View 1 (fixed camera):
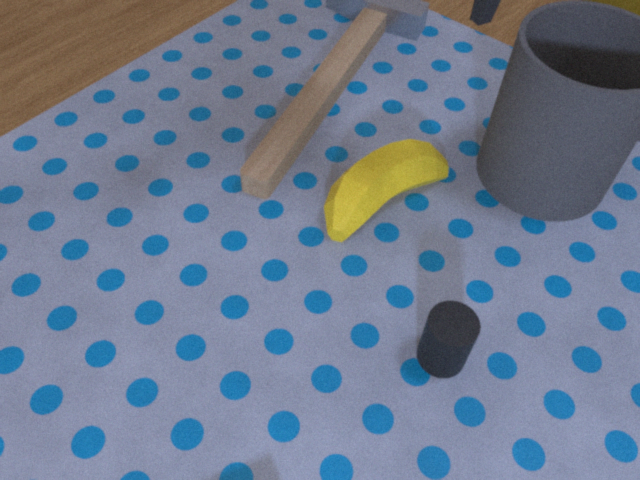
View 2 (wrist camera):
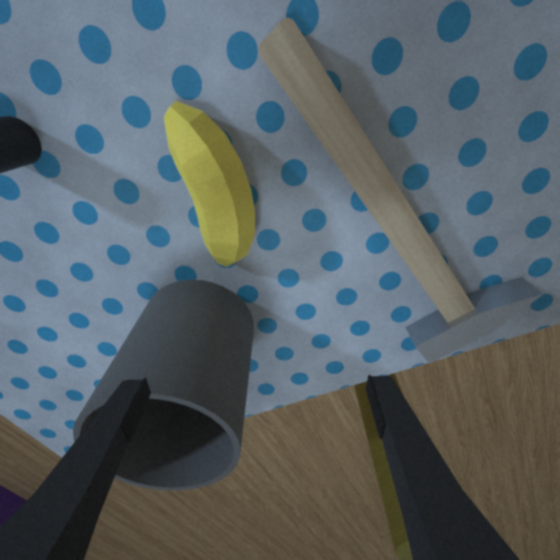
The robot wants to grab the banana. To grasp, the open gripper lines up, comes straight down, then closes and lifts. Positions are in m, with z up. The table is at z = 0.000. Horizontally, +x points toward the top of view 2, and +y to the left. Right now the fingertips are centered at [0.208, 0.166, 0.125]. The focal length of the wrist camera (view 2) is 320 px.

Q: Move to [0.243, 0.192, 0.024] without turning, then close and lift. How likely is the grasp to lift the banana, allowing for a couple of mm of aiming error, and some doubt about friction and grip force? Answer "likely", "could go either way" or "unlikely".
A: could go either way

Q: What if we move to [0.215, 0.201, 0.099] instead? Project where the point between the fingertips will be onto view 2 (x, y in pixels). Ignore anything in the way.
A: [174, 320]

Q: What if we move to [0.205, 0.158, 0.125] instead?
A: [278, 389]

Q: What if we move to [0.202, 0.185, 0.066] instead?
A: [227, 300]

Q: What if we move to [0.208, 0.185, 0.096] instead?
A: [216, 330]
